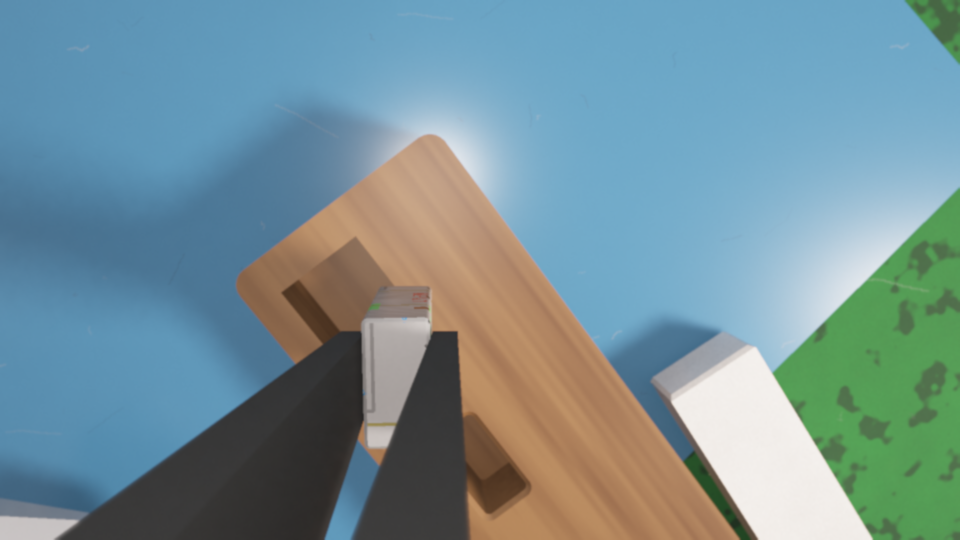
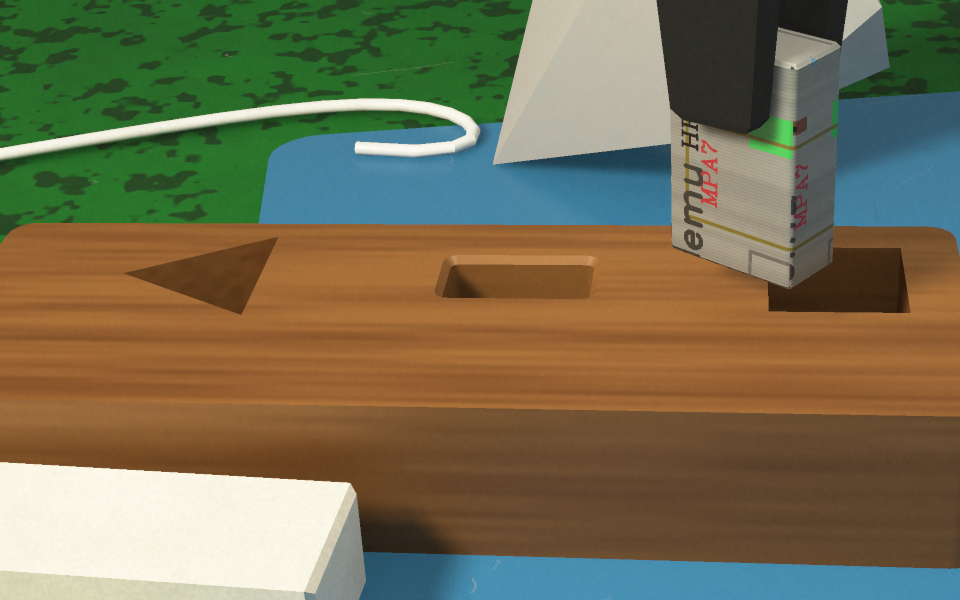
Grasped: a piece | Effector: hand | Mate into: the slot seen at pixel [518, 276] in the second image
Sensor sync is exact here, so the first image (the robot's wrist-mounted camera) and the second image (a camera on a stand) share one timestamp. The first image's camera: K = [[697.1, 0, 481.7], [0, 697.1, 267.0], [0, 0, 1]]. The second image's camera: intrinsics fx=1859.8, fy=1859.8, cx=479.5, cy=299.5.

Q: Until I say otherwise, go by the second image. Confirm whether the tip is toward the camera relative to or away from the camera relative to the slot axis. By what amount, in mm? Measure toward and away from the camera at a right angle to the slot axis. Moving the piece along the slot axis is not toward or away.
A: toward, 9.8 mm

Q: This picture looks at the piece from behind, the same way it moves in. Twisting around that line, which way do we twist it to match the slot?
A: Counterclockwise.

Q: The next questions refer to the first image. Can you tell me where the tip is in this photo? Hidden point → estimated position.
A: [405, 336]

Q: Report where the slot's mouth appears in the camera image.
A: [479, 467]

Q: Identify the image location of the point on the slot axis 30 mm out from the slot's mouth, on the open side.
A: [488, 524]

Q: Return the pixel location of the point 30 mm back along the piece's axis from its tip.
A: [399, 371]

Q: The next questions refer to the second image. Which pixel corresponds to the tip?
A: [751, 256]

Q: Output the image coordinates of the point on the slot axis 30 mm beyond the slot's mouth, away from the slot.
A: [509, 117]

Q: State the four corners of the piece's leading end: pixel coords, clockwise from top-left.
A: [674, 248], [715, 225], [829, 263], [789, 289]

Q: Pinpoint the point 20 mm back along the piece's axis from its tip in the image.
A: [752, 145]

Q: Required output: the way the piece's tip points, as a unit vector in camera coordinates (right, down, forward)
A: [0.06, 0.87, 0.48]

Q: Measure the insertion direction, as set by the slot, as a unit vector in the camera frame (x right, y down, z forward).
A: [0.06, 0.87, 0.48]

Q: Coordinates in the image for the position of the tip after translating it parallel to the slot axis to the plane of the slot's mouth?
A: [750, 299]

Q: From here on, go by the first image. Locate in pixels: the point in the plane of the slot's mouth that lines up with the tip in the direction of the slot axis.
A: [407, 329]

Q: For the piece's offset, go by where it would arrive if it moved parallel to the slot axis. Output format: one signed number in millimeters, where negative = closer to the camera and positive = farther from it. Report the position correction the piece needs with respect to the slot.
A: 36.9
